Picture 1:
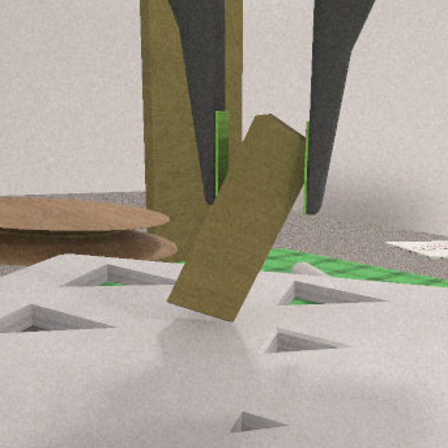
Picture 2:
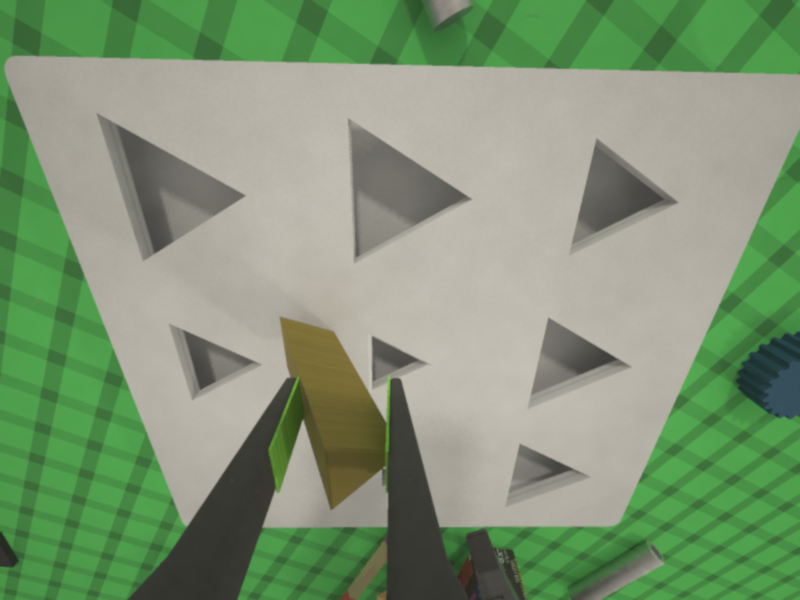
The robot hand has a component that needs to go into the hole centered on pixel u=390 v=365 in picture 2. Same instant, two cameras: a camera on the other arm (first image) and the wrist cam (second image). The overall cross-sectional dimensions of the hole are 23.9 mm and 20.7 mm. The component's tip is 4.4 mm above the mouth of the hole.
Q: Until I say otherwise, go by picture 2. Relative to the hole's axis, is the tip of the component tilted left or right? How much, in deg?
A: left, 25°
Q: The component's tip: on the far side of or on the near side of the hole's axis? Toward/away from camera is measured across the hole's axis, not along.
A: near side
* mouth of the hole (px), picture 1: [296, 342]
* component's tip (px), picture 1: [195, 304]
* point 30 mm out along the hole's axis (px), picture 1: [300, 228]
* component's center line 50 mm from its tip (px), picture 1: [275, 141]
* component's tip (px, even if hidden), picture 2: [300, 337]
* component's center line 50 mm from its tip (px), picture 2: [347, 454]
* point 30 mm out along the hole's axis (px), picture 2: [389, 428]
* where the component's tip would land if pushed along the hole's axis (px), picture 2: [303, 330]
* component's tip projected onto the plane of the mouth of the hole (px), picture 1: [195, 319]
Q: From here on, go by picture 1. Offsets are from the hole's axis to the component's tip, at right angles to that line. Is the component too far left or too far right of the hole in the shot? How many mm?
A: Left, 26.5 mm
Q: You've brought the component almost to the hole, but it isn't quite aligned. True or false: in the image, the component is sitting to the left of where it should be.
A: True
